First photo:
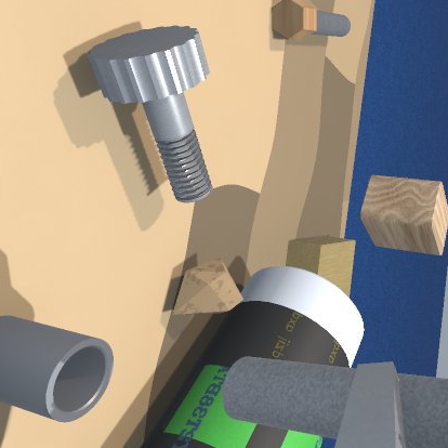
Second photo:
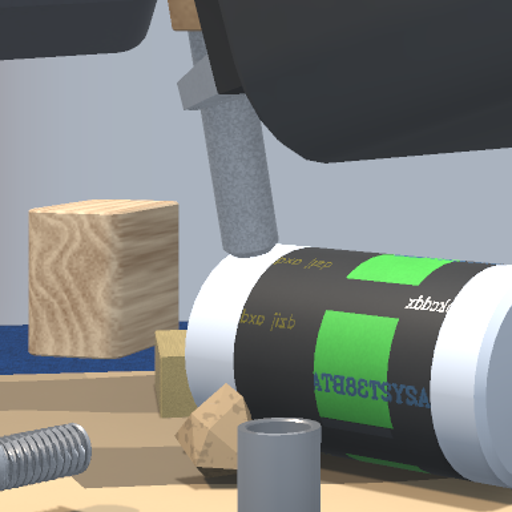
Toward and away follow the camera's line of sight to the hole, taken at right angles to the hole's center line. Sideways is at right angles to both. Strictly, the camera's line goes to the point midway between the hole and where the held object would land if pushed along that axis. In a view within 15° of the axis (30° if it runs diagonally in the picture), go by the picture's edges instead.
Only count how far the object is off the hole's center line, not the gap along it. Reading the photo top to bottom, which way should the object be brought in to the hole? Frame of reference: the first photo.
Toward the bottom
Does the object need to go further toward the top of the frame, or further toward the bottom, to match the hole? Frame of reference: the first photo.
Further toward the bottom
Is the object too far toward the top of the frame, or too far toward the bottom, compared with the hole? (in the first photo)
Too far toward the top
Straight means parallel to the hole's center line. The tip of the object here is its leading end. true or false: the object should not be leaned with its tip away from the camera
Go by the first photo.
true
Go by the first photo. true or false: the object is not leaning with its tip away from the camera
false
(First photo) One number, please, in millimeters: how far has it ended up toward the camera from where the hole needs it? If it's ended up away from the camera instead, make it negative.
-1.2 mm
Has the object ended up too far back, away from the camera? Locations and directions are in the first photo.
Yes
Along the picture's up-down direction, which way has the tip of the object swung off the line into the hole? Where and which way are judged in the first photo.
Downward
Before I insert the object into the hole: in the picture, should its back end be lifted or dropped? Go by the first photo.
Dropped
